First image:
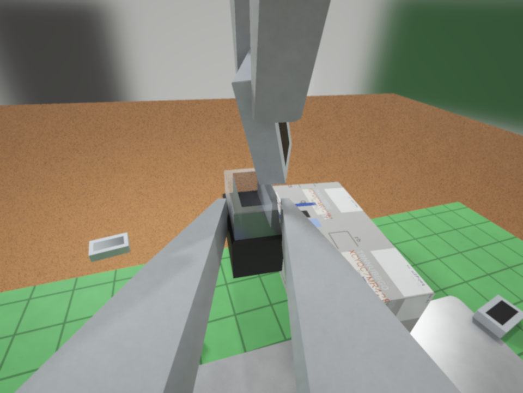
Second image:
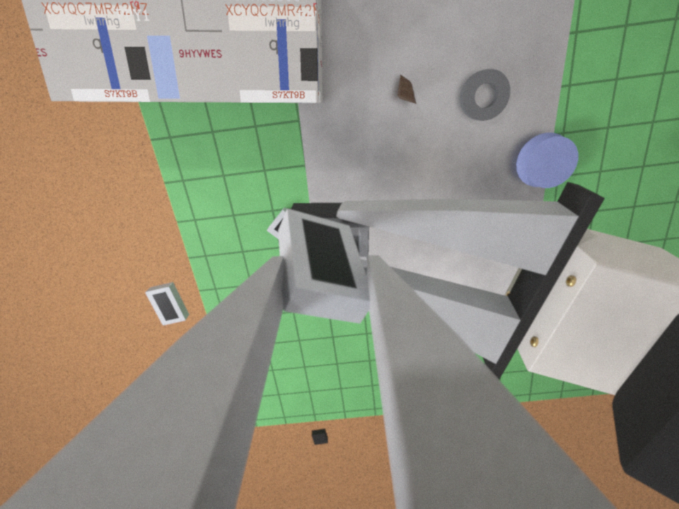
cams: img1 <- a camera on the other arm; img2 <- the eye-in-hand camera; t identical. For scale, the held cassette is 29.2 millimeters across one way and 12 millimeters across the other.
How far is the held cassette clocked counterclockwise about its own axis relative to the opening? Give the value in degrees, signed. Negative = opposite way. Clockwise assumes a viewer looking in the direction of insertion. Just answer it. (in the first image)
-23.4

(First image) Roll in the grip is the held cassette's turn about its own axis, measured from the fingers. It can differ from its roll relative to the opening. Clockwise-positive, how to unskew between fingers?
-24.6°

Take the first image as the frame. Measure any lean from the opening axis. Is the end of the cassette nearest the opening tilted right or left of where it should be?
right

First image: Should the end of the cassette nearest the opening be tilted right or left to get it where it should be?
left

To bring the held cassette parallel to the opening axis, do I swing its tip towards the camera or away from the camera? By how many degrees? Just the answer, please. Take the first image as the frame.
towards, 13.1°

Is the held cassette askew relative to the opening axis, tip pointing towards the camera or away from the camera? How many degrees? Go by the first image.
away, 13.1°

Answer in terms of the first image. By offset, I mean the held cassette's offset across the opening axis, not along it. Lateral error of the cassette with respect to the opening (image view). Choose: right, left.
Right

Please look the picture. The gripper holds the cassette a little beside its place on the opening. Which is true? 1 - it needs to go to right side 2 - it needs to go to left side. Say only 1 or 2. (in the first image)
2

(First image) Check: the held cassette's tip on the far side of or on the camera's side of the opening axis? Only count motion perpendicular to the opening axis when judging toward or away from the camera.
far side

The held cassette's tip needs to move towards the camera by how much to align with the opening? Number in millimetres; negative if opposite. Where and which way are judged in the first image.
9
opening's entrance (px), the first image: (250, 187)
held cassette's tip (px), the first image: (276, 163)
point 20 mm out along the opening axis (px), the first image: (250, 147)
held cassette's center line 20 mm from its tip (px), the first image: (269, 127)
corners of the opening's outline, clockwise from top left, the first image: (232, 173), (257, 171), (272, 204), (241, 207)
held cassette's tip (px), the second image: (314, 228)
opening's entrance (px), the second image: (328, 248)
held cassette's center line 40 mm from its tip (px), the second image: (327, 292)
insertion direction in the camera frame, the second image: [0.00, -0.42, 0.91]
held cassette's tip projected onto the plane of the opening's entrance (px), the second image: (315, 221)
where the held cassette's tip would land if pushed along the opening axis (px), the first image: (275, 178)
